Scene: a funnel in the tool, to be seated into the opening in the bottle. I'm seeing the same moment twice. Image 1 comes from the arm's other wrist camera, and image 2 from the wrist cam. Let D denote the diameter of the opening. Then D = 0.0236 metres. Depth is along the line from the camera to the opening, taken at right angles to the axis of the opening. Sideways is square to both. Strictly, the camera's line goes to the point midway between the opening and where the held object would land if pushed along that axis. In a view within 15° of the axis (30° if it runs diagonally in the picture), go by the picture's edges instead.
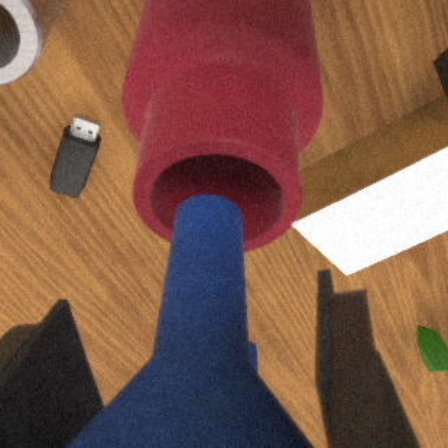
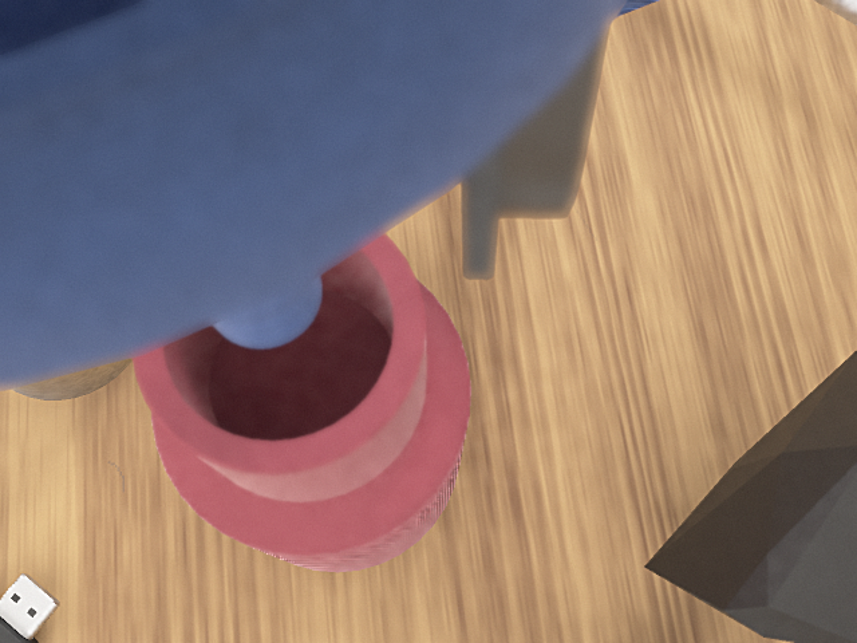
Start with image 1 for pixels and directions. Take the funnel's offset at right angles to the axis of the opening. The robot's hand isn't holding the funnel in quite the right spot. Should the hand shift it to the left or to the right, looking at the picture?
It should shift it to the right.

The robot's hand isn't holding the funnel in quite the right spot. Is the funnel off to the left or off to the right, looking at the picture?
It's off to the left.

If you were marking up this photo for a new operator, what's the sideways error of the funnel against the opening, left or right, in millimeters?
Left, 1.2 mm

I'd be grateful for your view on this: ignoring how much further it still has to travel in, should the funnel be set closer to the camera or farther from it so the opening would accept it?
farther

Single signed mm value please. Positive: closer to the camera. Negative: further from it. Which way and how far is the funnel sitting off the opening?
1.5
